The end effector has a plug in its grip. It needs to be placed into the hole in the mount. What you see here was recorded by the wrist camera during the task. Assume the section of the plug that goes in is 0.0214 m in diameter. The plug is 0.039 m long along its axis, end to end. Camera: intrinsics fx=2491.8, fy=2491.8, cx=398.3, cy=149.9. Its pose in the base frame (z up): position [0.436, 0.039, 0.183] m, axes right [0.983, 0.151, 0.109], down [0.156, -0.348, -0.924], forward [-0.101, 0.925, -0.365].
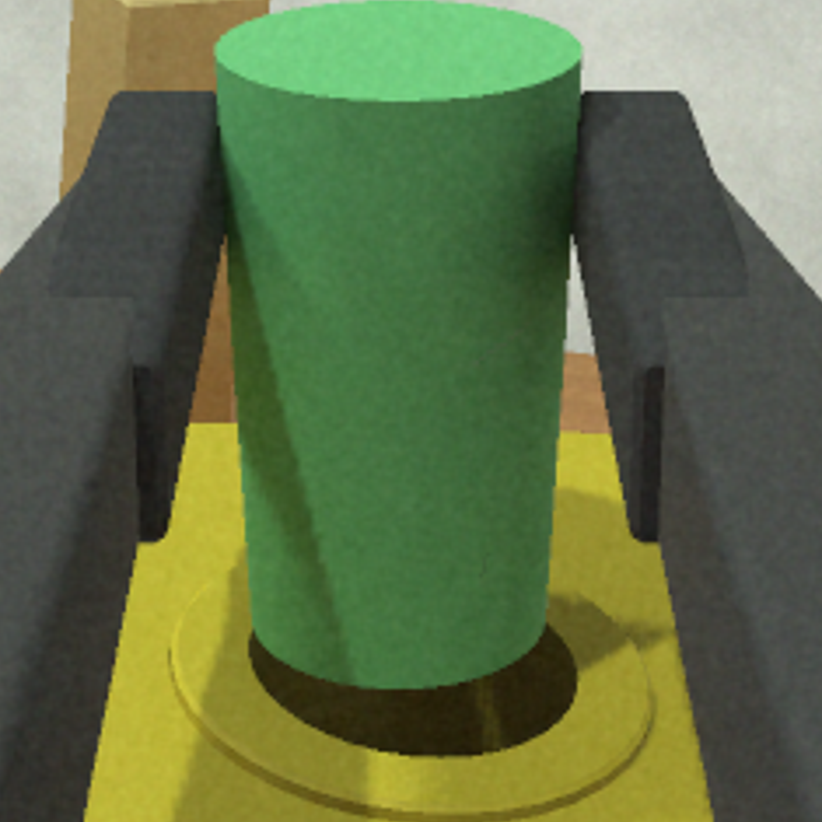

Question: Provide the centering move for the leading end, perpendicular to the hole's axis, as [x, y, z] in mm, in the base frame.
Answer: [1.5, -1.0, 0.0]

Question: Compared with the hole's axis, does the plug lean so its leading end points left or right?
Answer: Right

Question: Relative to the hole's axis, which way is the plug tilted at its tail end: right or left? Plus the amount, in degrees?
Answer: 6° left

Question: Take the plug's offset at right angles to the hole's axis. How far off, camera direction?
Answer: 1.1 mm too far from the camera.

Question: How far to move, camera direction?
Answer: 1.1 mm toward the camera.

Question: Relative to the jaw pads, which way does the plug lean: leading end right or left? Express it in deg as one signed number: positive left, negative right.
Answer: 0

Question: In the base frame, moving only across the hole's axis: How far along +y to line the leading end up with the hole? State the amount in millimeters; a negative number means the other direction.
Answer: -1.0

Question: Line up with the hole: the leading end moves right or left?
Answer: Right

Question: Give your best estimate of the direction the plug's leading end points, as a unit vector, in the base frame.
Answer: [0.12, -0.04, -0.99]

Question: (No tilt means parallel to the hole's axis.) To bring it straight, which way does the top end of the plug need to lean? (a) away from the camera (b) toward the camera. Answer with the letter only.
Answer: b

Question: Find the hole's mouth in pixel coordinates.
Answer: (413, 658)

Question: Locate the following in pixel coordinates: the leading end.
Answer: (398, 612)

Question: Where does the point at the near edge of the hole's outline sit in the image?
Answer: (401, 755)

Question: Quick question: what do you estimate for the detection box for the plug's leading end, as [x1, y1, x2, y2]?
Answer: [251, 544, 545, 689]

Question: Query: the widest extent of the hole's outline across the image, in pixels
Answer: 331

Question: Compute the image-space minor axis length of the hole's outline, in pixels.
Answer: 182

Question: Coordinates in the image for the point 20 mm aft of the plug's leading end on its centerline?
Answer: (398, 334)

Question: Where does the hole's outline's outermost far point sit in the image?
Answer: (424, 572)

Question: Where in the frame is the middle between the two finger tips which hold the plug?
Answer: (398, 163)

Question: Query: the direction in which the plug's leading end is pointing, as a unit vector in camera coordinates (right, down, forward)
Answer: [0.00, 0.95, 0.31]

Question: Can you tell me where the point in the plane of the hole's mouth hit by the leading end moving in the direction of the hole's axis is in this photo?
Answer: (394, 646)

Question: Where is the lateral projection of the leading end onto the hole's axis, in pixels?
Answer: (418, 624)

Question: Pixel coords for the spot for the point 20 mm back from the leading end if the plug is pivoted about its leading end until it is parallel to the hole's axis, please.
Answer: (432, 343)
